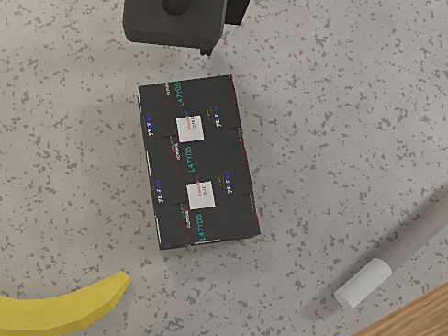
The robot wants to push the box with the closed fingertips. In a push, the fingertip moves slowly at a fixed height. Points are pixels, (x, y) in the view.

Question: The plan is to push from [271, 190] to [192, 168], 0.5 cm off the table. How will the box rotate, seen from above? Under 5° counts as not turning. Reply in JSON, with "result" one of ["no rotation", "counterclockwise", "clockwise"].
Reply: {"result": "clockwise"}
